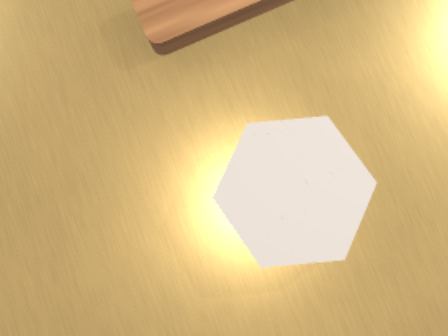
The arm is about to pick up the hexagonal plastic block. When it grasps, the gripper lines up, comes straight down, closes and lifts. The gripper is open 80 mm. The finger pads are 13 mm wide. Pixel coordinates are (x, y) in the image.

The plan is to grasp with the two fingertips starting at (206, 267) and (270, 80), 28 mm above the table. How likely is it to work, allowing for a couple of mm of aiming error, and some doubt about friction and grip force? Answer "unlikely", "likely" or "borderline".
borderline
